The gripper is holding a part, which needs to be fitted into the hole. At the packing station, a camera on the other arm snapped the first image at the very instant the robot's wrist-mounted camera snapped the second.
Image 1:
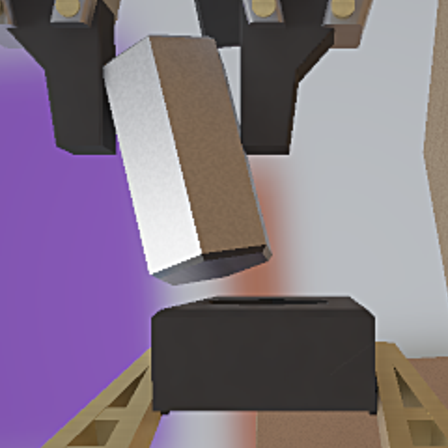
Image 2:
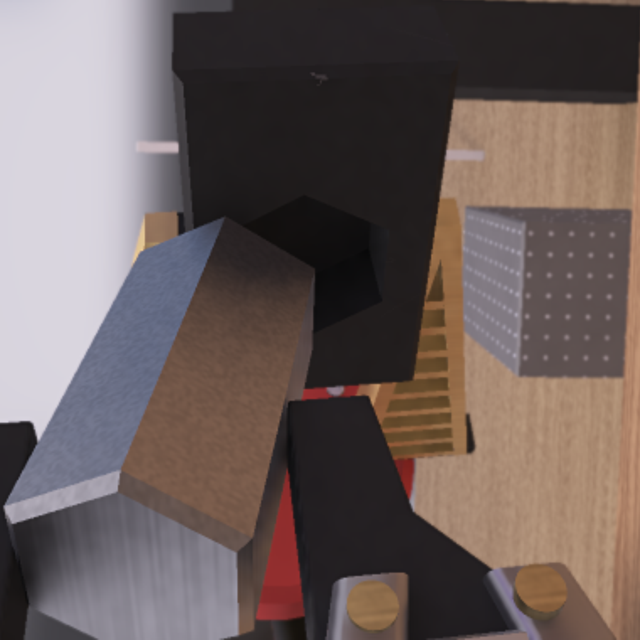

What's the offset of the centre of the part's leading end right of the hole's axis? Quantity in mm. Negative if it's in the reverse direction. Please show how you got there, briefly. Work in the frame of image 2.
Leading end at (229, 296), hole at (302, 272)
Gap along the axis ≈ 6.3 mm
Pushed straight in, it lands at (227, 264)
Its miss has a component of 73.2 px left
Scale that way ≈ 7.13 px/mm
Offset = 73.2 / 7.13 = 10.3 mm
=> -10.3

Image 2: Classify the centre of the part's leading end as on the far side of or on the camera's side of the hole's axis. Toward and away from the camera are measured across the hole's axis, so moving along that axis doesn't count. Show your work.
Image 2: leading end at (229, 296), hole at (302, 272)
Image 1: leading end at (215, 269), hole at (267, 301)
Let g be the gap along the axis, d the offset away from image 2's camera, and s the offset to the right in image 2
s ≈ -10.3 mm
In image 2 it looks 1.6 mm out along the axis: 0.68 g + 0.73 d + 0.04 s = 1.6
In image 1 it looks 6.4 mm out along the axis: 1.0 g - 0.05 d = 6.4
Solving: g = 6.2 mm, d = -3.1 mm
=> camera's side

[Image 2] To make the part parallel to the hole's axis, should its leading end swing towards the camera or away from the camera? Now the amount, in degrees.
9° towards

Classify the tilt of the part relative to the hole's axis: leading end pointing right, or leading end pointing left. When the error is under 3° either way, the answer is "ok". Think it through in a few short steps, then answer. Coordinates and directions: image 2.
Leading end at (229, 296)
30 mm back along its center line: (170, 462)
If it were straight, that would be at (242, 488)
The difference has a component of 67.2 px left
At about 9.39 px/mm, that's 67.2 / 9.39 = 7.2 mm
Its tail end leans asin(7.2 / 30) = 14° that way, so its leading end points right
=> right
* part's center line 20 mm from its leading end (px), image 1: (192, 175)
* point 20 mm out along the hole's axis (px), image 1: (266, 200)
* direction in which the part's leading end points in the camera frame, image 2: [0.13, -0.52, 0.85]
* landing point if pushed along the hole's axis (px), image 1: (216, 301)

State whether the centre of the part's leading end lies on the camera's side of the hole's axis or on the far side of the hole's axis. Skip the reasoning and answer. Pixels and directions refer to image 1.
far side

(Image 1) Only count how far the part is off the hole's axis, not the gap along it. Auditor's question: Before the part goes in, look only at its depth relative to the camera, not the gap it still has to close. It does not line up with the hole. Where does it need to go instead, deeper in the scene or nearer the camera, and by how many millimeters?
Nearer the camera, 3.5 mm

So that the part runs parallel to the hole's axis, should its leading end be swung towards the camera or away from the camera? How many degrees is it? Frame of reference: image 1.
9° away

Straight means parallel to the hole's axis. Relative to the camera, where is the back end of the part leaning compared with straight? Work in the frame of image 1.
Away from the camera
